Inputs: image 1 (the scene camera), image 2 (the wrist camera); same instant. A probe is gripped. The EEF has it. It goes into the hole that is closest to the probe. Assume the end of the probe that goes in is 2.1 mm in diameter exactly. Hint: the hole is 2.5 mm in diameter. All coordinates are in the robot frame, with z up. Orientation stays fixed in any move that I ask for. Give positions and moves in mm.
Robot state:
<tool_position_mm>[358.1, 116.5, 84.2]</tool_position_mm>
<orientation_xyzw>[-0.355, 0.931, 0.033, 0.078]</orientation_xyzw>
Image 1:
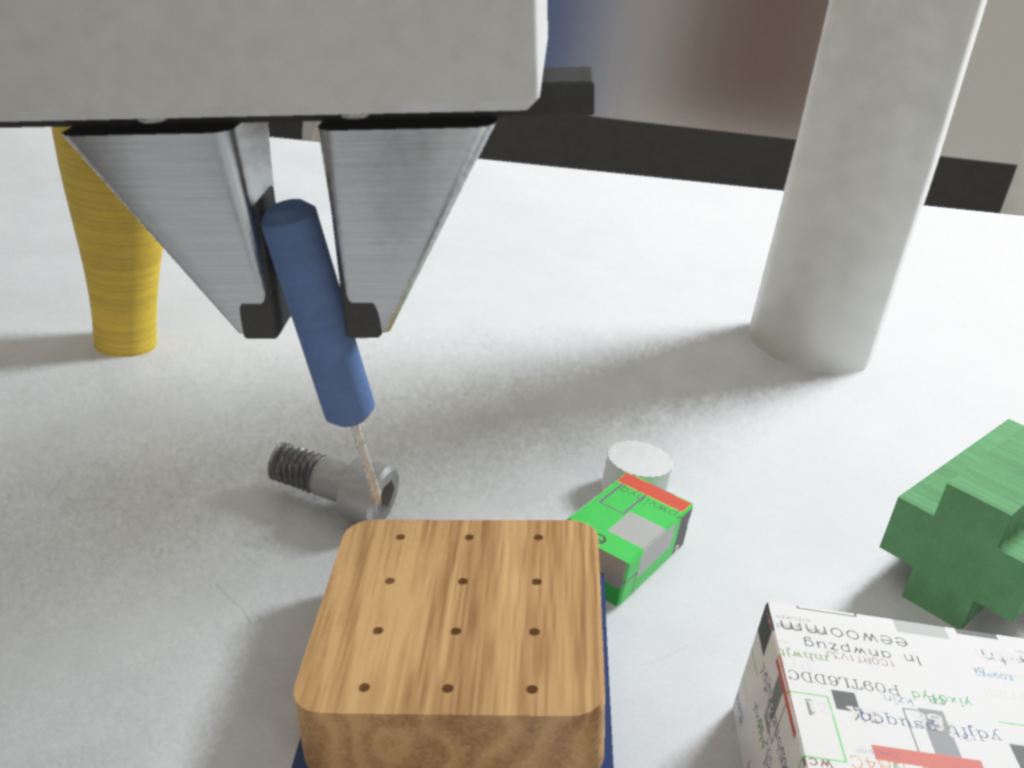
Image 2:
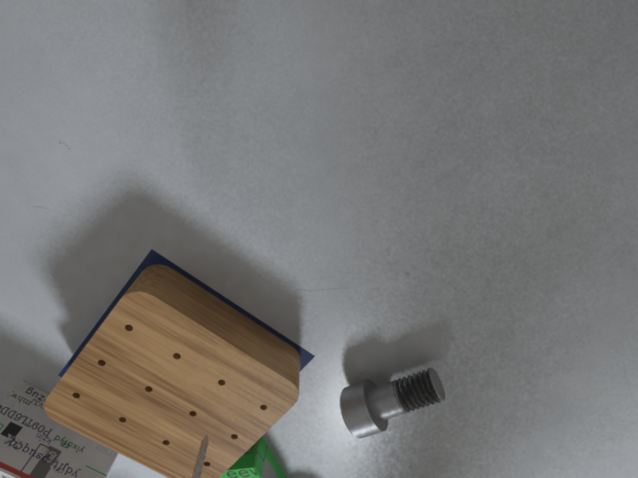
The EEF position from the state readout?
[358.1, 116.5, 84.2]

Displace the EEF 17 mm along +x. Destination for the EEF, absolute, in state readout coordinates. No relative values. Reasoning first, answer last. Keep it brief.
Now at [358.1, 116.5, 84.2]
Move by [17.0, 0.0, 0.0]
x: 358.1 + 17.0 = 375.1
y: 116.5 + 0.0 = 116.5
z: 84.2 + 0.0 = 84.2
Final answer: [375.1, 116.5, 84.2]
